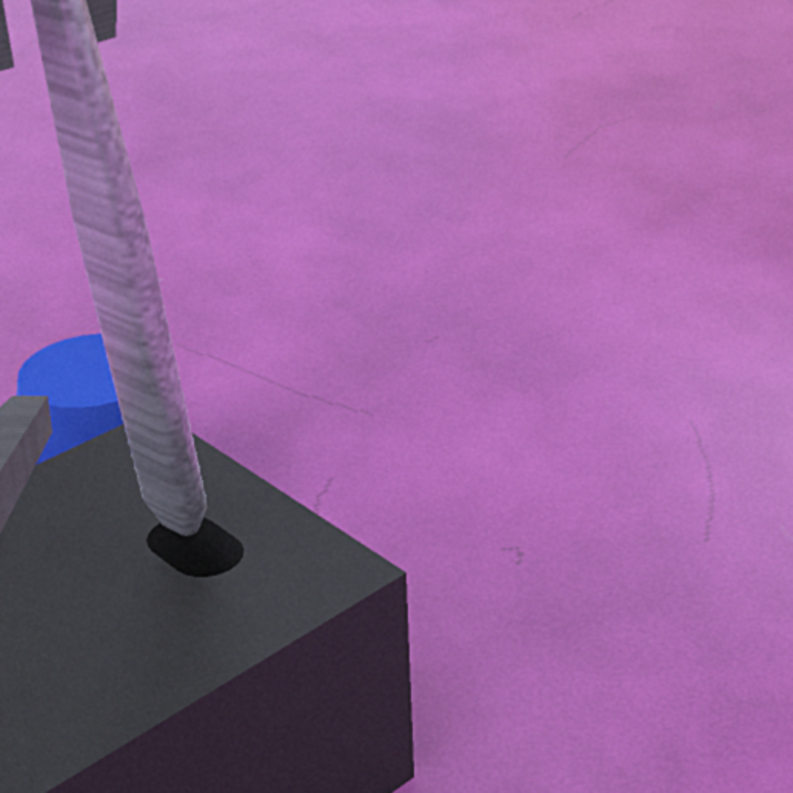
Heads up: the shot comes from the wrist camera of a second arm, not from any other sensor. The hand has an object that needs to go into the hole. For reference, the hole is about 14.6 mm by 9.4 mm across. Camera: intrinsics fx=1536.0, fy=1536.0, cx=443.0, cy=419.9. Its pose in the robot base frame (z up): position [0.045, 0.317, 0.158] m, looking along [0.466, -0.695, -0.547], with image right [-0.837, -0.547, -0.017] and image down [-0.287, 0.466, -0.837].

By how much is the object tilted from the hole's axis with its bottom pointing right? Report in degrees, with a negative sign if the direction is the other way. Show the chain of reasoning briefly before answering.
Bottom at (179, 523)
50 mm back along its center line: (100, 181)
If it were straight, that would be at (129, 162)
The difference has a component of 31.5 px left
At about 9.3 px/mm, that's 31.5 / 9.3 = 3.4 mm
Its top leans asin(3.4 / 50) = 4° that way, so its bottom points right
So: 4
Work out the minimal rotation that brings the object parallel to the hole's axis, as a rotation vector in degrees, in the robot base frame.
[6, 0, 0]
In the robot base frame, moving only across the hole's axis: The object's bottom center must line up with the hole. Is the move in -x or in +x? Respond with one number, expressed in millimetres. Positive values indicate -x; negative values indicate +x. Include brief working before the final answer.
Move right ≈ 1.5 mm, along [-0.70, -0.72, 0.00]
Move away from the camera ≈ -1.0 mm, along [0.72, -0.70, 0.00]
x: 1.5 × -0.7 + -1.0 × 0.72 = -1.8 mm
So: 1.8
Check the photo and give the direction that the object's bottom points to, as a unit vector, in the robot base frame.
[0.01, -0.10, -0.99]
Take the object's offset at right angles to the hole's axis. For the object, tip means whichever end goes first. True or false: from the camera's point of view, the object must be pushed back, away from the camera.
False
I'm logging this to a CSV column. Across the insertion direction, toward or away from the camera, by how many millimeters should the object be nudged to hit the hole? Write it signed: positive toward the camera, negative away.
1.0
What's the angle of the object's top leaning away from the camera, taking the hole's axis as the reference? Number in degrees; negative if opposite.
-4
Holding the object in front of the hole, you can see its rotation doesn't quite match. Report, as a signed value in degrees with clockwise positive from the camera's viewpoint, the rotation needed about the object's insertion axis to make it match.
+9 degrees
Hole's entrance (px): (195, 545)
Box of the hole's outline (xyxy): [146, 515, 244, 577]
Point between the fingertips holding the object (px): (39, 52)
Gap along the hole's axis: 3.0 mm
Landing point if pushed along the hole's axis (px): (182, 542)
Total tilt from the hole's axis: 6°
